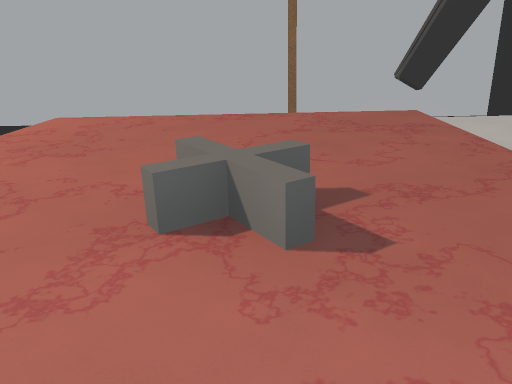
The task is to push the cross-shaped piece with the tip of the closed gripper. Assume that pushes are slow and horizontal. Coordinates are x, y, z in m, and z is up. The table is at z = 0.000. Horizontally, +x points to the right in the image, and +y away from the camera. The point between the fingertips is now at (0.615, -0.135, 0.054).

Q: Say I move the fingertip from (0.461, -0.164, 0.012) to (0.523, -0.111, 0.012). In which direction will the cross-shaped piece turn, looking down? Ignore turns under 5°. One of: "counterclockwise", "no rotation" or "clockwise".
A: clockwise
